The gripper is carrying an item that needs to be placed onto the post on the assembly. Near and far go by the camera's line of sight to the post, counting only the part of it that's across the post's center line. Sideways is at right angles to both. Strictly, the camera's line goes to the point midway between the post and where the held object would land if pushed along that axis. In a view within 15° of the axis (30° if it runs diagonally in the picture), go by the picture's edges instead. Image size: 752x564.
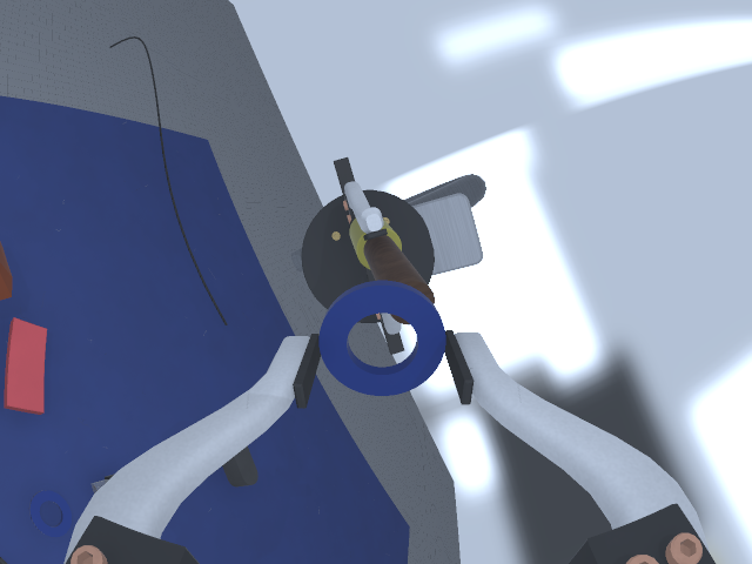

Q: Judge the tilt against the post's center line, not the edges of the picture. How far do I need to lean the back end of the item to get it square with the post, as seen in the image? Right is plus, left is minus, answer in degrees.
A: 8°

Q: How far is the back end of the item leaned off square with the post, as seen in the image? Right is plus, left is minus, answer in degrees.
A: -8°

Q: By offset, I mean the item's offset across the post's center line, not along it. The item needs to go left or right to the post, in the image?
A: Right

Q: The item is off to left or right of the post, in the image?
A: Left

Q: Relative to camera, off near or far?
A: Far

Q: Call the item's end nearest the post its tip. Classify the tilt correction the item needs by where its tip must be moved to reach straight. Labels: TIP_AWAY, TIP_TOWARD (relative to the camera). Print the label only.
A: TIP_TOWARD

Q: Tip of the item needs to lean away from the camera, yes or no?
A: No
